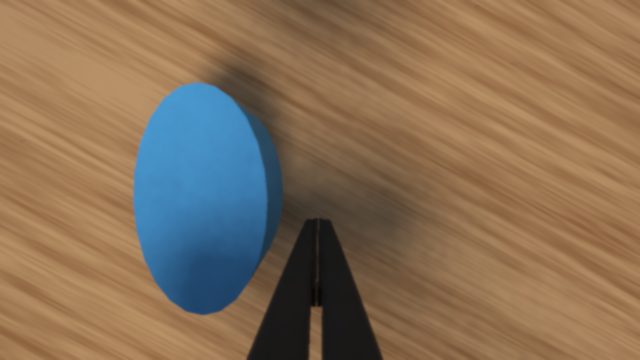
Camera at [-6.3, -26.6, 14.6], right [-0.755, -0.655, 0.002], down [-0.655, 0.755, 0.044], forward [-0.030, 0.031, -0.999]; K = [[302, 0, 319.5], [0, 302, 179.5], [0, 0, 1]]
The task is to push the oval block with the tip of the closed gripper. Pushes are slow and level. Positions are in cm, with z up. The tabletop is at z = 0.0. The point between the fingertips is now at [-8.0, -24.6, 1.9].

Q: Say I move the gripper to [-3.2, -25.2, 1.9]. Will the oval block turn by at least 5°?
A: Yes

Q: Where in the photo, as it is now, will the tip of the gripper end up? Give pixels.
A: [241, 141]

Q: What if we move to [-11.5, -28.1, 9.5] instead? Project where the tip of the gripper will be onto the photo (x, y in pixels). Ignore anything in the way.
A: [606, 295]

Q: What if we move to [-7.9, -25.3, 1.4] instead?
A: [327, 210]

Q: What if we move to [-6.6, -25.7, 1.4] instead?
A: [310, 185]
